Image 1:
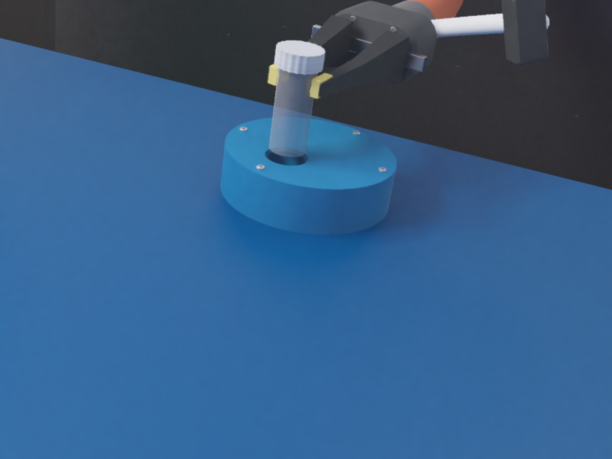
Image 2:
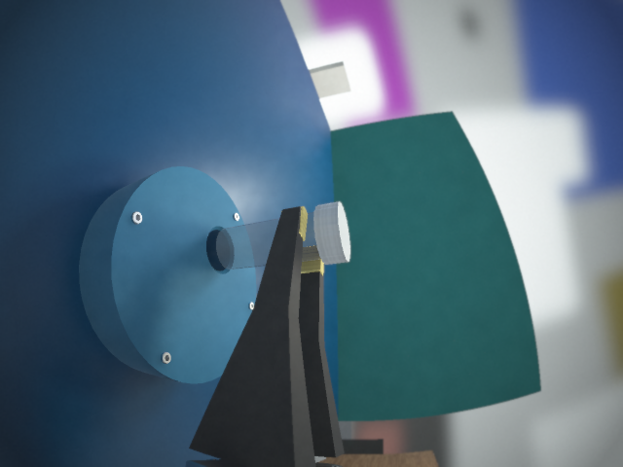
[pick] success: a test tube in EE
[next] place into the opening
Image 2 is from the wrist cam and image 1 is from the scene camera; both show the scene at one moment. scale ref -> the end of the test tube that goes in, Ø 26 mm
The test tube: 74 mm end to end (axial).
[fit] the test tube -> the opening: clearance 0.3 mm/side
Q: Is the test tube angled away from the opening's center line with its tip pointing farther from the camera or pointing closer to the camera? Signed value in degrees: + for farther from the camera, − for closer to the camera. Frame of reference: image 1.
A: 0
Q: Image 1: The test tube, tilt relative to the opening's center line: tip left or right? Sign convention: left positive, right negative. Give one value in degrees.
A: 0
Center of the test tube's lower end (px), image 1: (287, 150)
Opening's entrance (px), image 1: (286, 156)
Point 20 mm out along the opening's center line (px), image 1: (290, 129)
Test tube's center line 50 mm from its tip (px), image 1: (296, 82)
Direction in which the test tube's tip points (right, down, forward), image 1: [-0.13, 0.87, 0.47]
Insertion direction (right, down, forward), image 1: [-0.13, 0.87, 0.47]
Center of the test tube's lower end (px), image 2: (227, 249)
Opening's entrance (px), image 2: (221, 249)
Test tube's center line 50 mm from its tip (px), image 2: (302, 237)
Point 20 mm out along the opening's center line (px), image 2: (248, 246)
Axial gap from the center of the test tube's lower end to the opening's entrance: 5 mm
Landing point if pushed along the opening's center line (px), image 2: (221, 249)
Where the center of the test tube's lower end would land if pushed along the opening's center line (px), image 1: (286, 156)
